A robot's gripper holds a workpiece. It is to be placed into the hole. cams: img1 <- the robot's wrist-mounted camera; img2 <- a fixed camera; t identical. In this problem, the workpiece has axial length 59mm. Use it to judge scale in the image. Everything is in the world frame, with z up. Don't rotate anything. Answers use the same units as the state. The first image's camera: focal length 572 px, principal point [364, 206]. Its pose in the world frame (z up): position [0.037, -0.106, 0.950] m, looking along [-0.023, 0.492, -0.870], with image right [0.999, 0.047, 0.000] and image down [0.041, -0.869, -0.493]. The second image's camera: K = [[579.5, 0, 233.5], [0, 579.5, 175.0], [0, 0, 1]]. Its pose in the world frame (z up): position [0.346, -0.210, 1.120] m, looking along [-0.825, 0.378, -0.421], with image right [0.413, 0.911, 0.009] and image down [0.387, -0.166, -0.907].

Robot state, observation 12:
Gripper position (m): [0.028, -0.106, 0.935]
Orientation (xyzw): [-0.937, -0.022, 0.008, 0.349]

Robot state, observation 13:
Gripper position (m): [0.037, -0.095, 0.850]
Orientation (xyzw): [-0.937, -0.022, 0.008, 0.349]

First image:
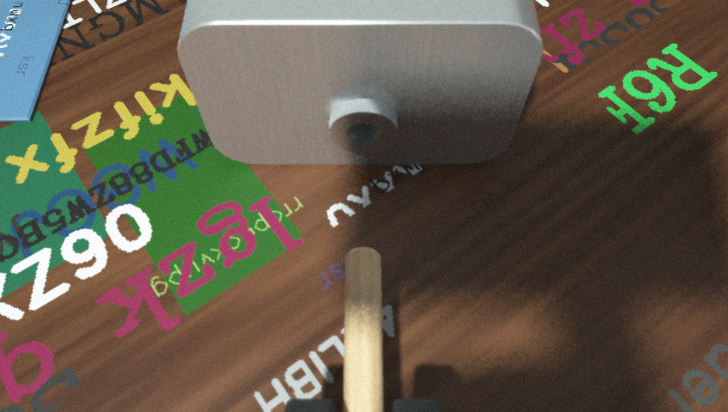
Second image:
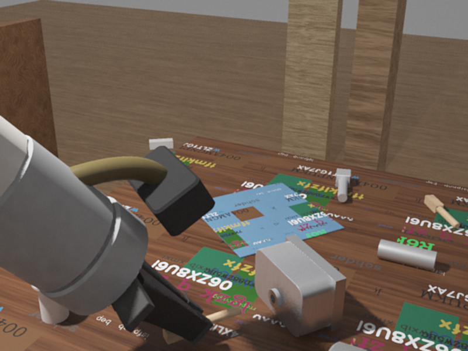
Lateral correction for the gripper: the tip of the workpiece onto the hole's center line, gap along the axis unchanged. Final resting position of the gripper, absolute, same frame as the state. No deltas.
[0.037, -0.095, 0.850]
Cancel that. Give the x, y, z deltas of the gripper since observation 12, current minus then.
[0.009, 0.011, -0.085]
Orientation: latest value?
[-0.937, -0.022, 0.008, 0.349]
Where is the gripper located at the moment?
[0.037, -0.095, 0.850]
